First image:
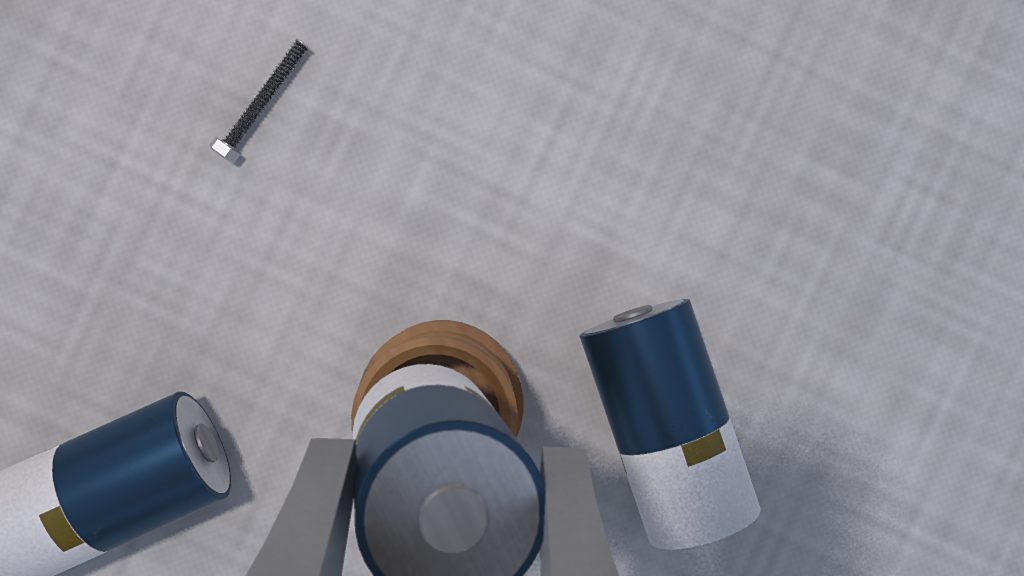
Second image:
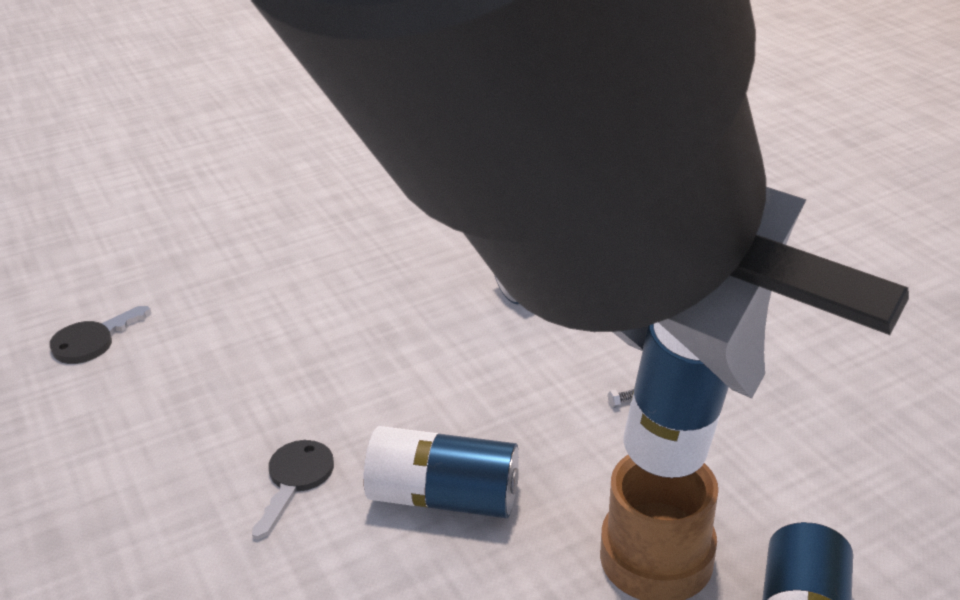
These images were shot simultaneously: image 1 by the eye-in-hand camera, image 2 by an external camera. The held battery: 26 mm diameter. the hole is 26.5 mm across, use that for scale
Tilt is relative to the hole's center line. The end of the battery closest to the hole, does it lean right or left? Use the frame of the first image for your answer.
It leans left.
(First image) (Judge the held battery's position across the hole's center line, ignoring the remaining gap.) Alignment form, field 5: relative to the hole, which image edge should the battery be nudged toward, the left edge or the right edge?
Right edge
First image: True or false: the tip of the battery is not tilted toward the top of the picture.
False
